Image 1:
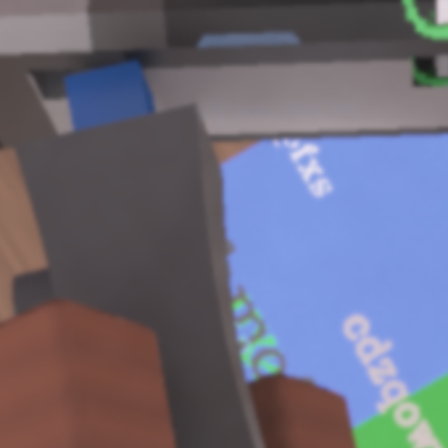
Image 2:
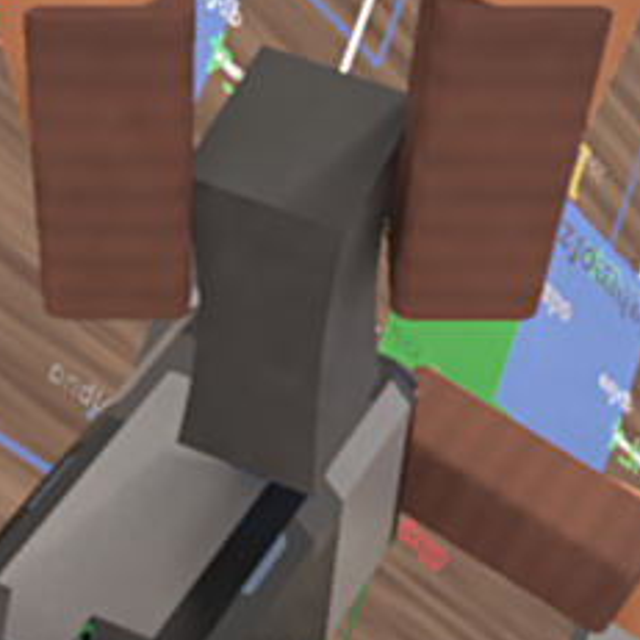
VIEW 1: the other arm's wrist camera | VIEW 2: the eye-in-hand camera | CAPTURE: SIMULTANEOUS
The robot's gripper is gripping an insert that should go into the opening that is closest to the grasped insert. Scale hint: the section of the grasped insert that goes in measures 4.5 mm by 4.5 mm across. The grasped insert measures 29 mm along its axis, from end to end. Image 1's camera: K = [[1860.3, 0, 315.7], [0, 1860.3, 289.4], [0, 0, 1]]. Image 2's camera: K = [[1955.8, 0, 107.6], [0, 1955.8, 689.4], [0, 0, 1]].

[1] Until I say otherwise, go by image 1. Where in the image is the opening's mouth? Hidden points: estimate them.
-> x=74, y=84
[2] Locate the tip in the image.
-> x=109, y=84
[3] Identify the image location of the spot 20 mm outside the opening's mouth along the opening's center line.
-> x=66, y=405
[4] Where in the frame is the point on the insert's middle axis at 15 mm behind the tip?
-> x=149, y=314
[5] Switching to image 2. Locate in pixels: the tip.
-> x=274, y=454
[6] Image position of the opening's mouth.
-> x=270, y=434
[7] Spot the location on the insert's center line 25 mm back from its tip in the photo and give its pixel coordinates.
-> x=297, y=191
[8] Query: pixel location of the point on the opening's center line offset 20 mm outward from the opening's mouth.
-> x=291, y=187
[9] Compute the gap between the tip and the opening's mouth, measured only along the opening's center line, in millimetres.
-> 1 mm
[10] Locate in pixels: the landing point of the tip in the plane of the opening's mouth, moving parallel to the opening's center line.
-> x=274, y=462
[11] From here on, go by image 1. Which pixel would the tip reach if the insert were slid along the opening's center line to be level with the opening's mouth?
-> x=109, y=73
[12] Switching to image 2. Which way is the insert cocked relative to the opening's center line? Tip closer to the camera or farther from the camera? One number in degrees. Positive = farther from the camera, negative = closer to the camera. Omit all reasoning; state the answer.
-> 11.6
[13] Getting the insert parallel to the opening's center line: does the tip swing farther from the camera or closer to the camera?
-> closer
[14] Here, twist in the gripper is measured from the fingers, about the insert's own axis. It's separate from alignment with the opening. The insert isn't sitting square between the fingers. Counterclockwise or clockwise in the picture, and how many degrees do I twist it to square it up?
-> Counterclockwise, 25.1°
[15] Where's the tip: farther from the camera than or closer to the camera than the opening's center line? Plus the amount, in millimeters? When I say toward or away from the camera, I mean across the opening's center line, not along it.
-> closer, 3 mm
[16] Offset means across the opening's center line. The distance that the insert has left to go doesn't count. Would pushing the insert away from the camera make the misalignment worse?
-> No
